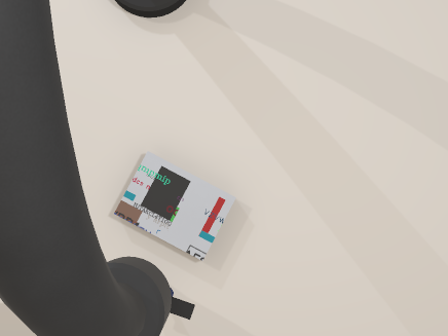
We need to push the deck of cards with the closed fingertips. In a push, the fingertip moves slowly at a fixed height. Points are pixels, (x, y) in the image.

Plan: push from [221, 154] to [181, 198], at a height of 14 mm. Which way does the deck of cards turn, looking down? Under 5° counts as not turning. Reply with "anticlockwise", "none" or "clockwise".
none
